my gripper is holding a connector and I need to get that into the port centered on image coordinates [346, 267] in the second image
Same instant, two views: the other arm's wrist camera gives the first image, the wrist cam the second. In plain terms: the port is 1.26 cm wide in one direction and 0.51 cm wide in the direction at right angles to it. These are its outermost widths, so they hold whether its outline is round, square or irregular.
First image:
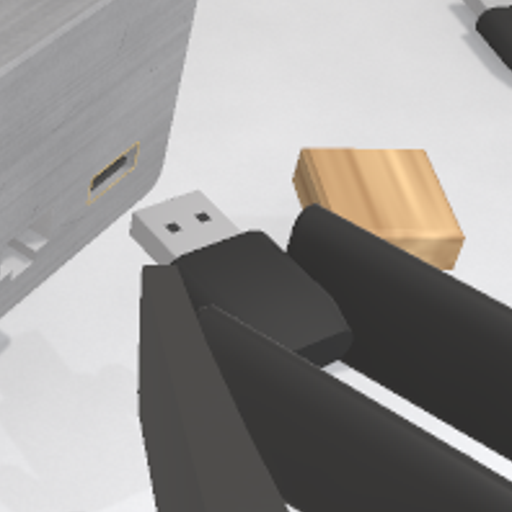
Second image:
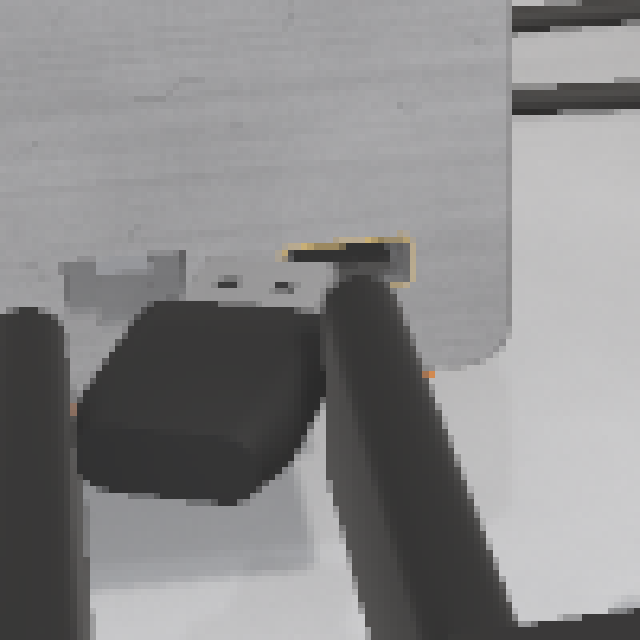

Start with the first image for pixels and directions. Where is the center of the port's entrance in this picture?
(113, 172)
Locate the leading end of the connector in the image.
(163, 211)
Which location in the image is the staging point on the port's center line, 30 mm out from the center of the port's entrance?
(276, 265)
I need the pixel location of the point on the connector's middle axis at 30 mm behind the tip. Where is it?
(291, 342)
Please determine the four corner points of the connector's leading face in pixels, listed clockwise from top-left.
(131, 211), (198, 188), (194, 211), (127, 234)
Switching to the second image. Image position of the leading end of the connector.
(273, 280)
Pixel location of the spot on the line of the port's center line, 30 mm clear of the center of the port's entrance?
(398, 420)
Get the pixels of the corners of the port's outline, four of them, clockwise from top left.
(283, 250), (407, 238), (408, 283), (286, 295)
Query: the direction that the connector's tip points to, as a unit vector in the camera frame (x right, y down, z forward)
[0.29, -0.36, 0.89]
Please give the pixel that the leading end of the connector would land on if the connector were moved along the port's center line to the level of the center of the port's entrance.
(256, 215)
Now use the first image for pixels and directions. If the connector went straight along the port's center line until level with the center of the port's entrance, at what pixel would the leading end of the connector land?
(86, 166)
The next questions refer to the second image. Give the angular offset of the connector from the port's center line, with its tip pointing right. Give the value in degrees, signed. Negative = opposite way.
20
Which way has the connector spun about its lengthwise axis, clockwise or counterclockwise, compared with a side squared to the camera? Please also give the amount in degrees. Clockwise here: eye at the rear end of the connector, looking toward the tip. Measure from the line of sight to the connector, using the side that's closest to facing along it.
Counterclockwise, 30 deg
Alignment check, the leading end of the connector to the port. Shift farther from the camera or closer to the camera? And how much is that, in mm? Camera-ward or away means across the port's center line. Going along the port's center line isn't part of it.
Farther, 8.4 mm
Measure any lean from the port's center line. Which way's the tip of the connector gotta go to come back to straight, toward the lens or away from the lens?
Toward
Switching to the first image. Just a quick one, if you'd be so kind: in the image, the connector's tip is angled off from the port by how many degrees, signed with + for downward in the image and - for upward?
-13°
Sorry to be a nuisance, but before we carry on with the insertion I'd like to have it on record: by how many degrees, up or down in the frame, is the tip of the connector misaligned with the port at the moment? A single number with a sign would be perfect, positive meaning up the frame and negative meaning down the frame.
+13°
